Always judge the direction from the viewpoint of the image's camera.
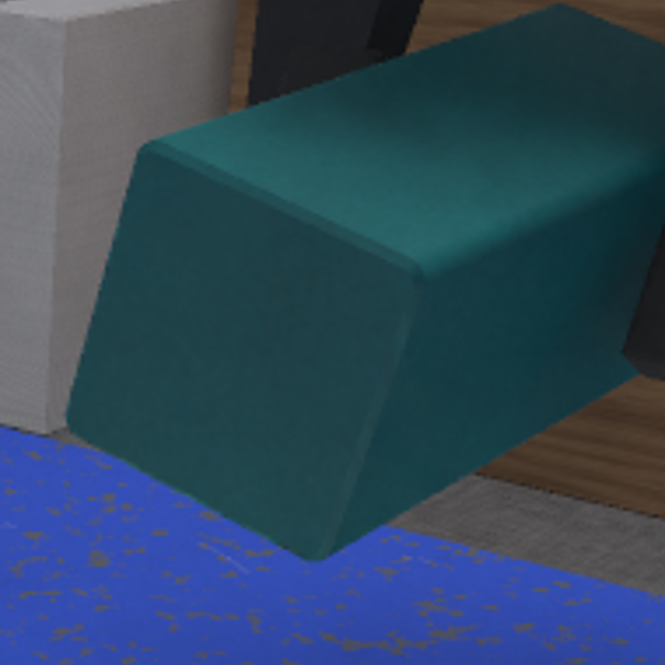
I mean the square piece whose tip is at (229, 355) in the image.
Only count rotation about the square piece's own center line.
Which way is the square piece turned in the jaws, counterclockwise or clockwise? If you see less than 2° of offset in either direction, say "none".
clockwise
